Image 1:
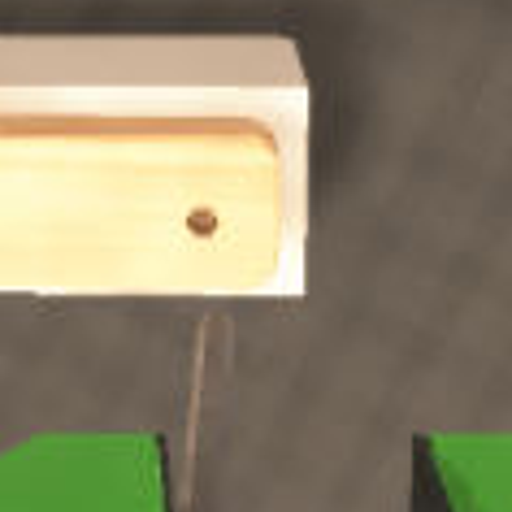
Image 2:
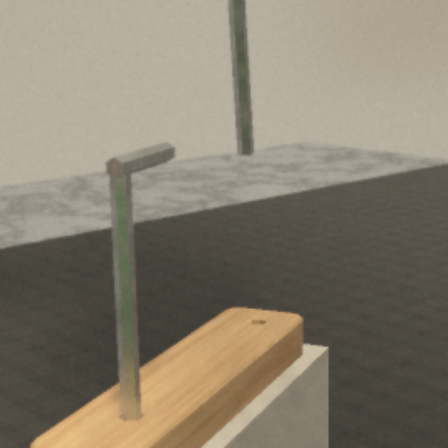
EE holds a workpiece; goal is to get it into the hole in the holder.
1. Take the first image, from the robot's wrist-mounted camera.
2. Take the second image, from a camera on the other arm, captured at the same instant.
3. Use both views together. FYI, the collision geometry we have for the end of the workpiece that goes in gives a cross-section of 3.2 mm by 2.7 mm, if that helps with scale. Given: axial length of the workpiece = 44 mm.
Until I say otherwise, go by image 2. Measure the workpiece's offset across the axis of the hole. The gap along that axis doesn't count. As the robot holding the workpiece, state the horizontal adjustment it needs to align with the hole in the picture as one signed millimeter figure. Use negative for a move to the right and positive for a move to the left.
-1.7 mm

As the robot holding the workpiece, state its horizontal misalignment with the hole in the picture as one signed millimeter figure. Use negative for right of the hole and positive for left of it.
+1.7 mm

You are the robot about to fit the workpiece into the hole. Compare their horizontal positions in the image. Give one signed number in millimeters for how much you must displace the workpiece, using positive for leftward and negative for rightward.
-1.7 mm

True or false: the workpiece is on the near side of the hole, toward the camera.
False

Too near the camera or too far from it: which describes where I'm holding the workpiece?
Too far from it.

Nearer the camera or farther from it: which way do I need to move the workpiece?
Nearer the camera.

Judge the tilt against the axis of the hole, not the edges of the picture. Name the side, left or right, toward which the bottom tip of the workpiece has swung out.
right

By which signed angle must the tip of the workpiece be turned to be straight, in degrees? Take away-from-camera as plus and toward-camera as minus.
-2°

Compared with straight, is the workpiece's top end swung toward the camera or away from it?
The top end is swung toward the camera.
